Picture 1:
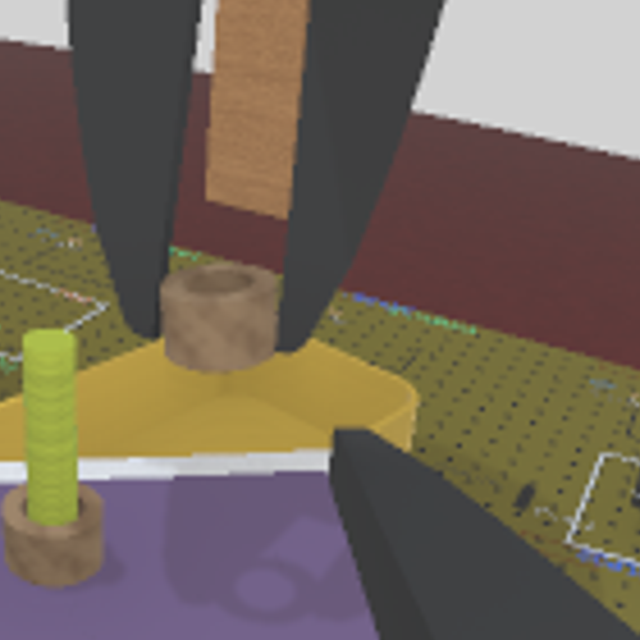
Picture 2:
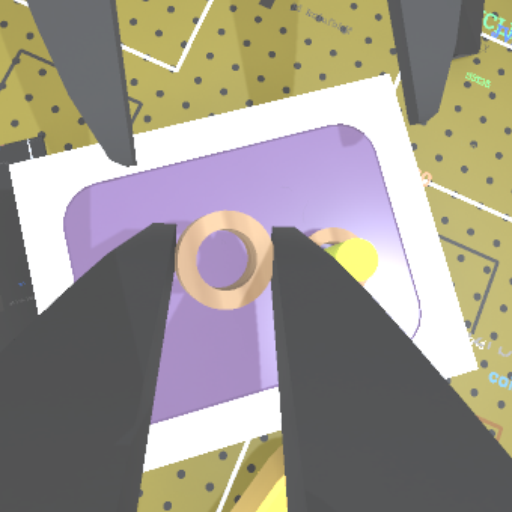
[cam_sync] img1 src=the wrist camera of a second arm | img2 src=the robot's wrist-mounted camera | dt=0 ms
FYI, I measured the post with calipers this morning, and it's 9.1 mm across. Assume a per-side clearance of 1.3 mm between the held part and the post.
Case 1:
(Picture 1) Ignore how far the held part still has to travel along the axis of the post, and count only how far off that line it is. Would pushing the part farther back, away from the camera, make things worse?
No

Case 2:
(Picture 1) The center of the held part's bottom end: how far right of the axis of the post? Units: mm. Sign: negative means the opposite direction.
29

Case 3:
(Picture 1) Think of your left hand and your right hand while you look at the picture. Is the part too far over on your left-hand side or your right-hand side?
It's too far over on the right-hand side.

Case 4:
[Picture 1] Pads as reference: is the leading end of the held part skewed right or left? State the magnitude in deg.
Right, 7 deg

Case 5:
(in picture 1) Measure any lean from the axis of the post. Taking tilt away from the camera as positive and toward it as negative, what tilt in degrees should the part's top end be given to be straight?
-4°
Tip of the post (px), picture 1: (49, 340)
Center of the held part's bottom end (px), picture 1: (221, 349)
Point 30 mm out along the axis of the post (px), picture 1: (48, 168)
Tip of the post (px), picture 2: (357, 259)
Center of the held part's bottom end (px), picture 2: (219, 258)
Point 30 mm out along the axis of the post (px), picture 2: (387, 253)
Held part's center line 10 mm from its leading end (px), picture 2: (225, 259)
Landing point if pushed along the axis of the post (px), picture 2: (219, 258)
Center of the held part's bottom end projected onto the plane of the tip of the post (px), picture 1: (221, 357)

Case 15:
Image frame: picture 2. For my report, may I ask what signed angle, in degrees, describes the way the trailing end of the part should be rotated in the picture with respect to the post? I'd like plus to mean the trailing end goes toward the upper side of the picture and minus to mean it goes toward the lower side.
+3°
